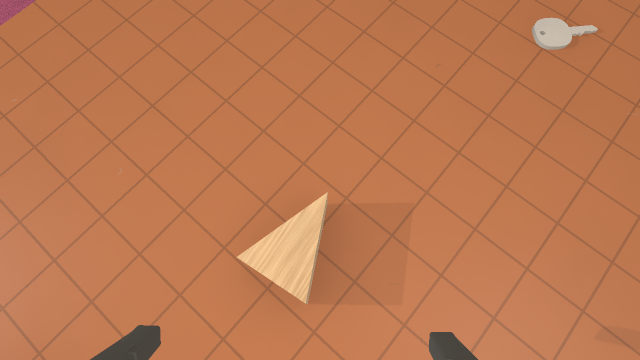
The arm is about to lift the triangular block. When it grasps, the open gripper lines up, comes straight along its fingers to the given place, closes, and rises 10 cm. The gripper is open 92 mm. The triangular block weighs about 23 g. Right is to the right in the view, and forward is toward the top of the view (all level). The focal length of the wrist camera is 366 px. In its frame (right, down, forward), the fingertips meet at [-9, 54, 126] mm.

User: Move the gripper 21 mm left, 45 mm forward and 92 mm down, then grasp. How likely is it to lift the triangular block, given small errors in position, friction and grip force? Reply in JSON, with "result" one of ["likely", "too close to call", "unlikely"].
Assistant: {"result": "likely"}

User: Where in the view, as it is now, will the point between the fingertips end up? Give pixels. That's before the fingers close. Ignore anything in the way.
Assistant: [274, 248]

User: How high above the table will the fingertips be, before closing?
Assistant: 8 mm

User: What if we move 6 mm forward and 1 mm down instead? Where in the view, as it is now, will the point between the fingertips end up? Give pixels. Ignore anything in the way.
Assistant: [294, 320]

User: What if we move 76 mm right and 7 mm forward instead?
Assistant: [512, 317]
